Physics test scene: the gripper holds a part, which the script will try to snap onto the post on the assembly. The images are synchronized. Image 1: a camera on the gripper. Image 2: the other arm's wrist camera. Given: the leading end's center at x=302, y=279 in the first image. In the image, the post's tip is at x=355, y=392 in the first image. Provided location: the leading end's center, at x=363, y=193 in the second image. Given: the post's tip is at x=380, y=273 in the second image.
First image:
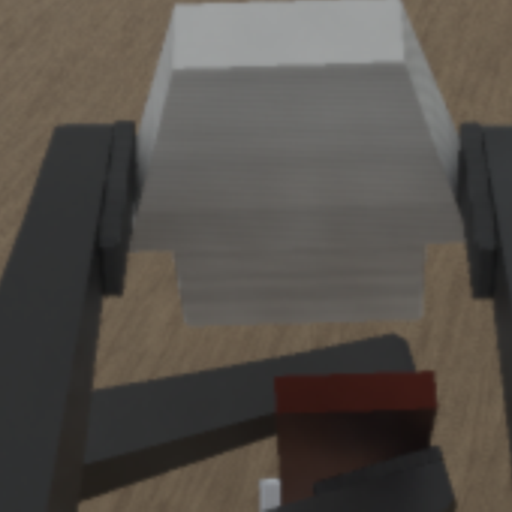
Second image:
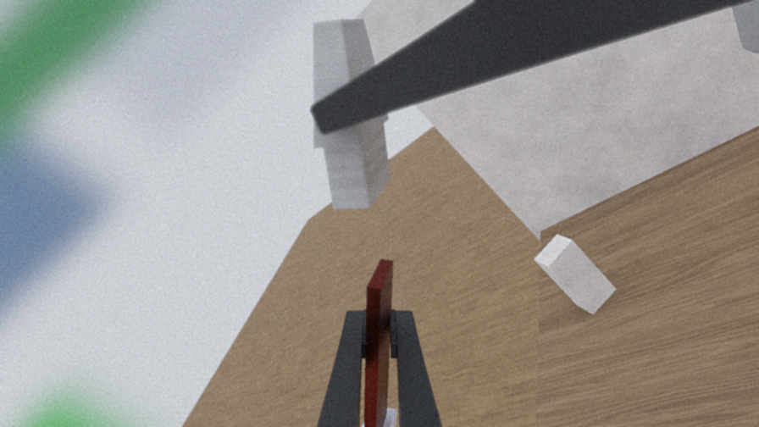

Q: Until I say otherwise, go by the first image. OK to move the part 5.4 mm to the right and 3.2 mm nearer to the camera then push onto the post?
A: Not yet. Tilt the part's rear end 8.3° nearer to the camera, pivoting on its leading end. Then make that move, and guide it straight on.
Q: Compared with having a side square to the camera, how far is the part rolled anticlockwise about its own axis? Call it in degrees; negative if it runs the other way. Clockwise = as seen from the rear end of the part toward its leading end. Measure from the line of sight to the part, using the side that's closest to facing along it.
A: -1.8
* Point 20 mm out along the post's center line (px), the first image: x=360, y=328
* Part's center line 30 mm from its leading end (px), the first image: x=291, y=93
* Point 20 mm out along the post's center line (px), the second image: x=383, y=200
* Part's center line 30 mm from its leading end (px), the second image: x=345, y=61
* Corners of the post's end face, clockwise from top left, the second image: x=380, y=258, x=393, y=260, x=380, y=288, x=366, y=286
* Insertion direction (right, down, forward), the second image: [-0.03, 0.93, 0.36]
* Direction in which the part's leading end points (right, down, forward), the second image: [0.12, 0.93, 0.34]
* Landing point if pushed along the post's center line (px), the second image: x=362, y=280
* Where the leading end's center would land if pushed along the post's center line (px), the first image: x=303, y=356
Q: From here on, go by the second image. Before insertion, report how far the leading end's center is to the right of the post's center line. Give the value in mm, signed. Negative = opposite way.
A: -4.7
